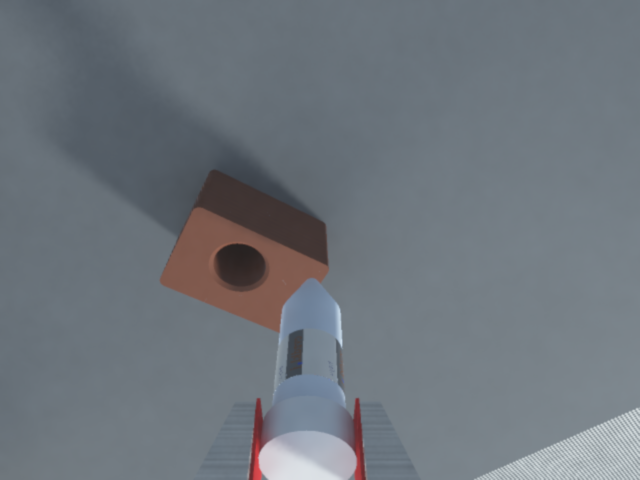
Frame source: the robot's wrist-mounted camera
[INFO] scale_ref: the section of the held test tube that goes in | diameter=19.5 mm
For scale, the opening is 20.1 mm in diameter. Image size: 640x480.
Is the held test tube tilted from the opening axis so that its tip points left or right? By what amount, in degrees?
1.2° right
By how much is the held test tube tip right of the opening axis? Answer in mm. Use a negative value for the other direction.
27.4
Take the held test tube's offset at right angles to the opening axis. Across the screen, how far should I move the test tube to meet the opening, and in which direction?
27.4 mm to the left
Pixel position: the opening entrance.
[239, 267]
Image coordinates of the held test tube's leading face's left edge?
[305, 282]
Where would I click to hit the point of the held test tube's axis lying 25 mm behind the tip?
[310, 329]
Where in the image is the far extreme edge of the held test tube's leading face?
[311, 288]
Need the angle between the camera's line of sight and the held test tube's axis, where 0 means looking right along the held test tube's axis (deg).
36.0
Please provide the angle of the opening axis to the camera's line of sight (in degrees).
35.5
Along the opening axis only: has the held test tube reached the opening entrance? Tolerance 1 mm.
no
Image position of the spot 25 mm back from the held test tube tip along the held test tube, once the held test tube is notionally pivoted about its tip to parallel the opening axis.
[312, 330]
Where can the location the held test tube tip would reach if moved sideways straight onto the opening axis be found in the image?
[235, 283]
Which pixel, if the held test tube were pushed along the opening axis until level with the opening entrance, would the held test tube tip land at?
[311, 268]
